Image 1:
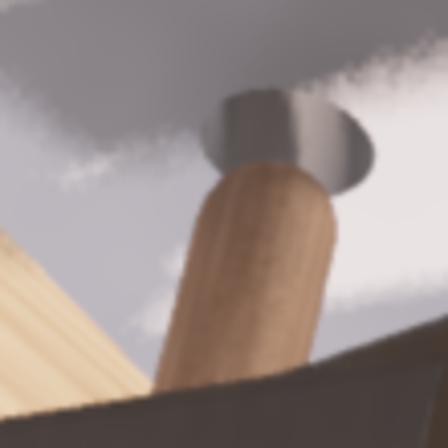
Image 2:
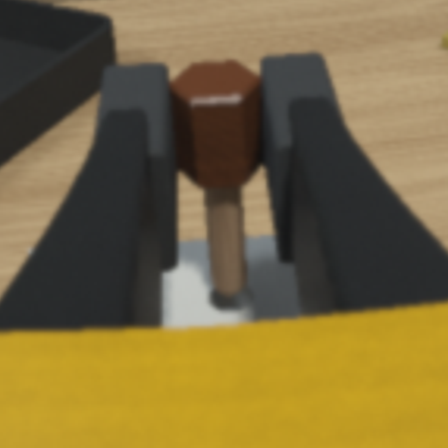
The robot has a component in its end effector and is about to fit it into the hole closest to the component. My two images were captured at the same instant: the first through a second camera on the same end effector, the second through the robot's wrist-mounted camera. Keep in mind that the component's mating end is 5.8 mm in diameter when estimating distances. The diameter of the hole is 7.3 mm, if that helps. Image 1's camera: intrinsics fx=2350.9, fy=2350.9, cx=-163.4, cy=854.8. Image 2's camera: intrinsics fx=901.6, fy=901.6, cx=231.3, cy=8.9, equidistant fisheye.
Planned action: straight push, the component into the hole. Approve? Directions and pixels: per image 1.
Yes. It's lined up and straight, so guide it straight in.
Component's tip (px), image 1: [279, 175]
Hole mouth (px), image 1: [286, 147]
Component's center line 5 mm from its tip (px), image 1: [254, 279]
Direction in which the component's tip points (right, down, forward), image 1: [0.26, -0.92, 0.29]
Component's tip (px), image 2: [230, 290]
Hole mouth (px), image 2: [230, 297]
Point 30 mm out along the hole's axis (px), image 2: [219, 139]
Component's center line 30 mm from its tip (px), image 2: [218, 130]
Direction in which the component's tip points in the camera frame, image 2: [0.05, 0.91, 0.40]
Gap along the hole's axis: 1.4 mm
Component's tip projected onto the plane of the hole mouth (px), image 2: [230, 297]
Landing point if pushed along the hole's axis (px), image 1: [287, 146]
